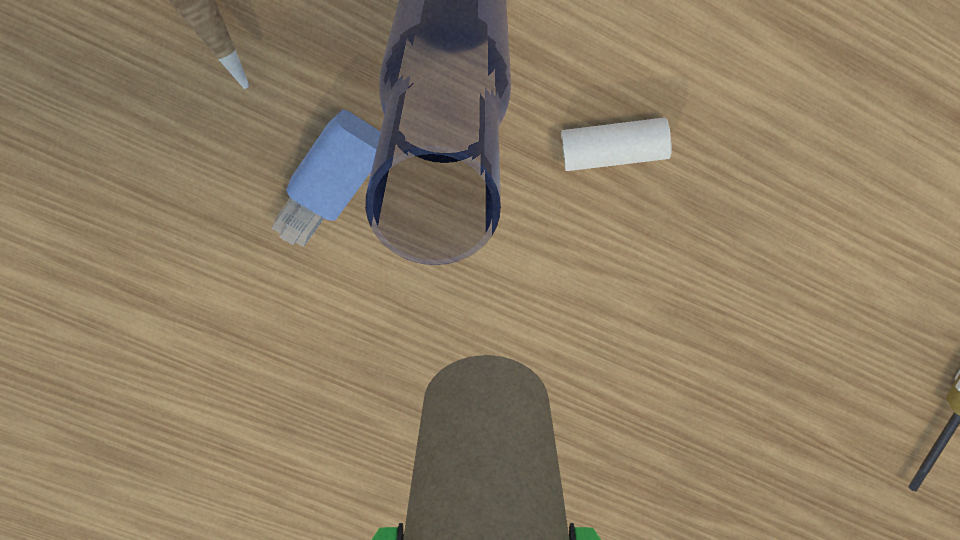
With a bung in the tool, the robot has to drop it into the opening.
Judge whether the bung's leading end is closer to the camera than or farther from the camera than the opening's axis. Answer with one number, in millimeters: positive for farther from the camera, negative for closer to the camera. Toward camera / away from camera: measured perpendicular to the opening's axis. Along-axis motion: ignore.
15.0
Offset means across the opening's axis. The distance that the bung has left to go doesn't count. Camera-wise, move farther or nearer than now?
Nearer
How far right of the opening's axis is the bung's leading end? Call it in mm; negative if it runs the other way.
10.1
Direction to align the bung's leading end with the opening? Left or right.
left
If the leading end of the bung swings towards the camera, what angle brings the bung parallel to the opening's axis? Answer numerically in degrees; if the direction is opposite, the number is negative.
0.0
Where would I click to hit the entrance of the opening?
(432, 208)
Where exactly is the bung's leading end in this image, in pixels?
(486, 405)
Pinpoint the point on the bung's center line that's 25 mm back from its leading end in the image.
(486, 531)
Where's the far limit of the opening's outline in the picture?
(431, 259)
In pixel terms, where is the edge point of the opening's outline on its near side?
(434, 154)
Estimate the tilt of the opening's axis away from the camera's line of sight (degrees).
28.8 degrees
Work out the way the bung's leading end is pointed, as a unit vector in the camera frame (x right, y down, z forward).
[0.00, -0.54, 0.84]
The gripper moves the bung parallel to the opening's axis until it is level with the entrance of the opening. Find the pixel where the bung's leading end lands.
(486, 283)
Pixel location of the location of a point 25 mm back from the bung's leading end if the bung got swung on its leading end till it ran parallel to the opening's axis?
(486, 531)
